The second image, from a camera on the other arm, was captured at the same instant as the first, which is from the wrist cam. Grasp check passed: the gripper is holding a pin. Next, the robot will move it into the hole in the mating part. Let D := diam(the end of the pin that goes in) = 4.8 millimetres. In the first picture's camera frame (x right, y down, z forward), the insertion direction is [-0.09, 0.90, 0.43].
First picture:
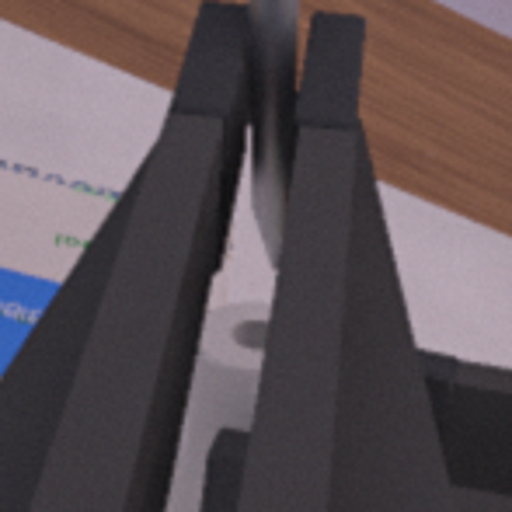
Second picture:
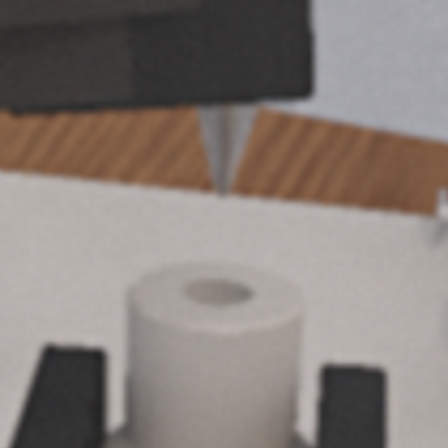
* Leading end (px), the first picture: (275, 268)
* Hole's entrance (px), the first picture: (257, 334)
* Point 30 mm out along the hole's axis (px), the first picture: (277, 75)
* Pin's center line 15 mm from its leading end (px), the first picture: (274, 136)
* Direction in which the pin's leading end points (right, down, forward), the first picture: [-0.02, 0.91, 0.42]
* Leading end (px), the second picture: (221, 197)
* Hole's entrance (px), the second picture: (216, 292)
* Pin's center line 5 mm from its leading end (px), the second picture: (225, 133)
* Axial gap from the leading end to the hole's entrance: 8 mm
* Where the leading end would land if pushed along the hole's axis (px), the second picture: (217, 297)
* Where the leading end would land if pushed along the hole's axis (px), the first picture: (269, 336)

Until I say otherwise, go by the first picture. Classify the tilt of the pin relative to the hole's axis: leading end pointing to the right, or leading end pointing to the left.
Right

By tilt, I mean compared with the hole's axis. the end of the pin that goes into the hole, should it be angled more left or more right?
left

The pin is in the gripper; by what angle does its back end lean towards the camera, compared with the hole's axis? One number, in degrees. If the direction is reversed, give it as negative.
-1

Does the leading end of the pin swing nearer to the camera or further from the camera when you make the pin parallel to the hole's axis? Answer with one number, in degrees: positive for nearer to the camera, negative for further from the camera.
-1

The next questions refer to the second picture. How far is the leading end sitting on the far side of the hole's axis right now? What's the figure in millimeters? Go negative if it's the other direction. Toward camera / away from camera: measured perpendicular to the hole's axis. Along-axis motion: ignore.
-1

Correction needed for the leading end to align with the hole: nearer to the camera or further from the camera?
Further
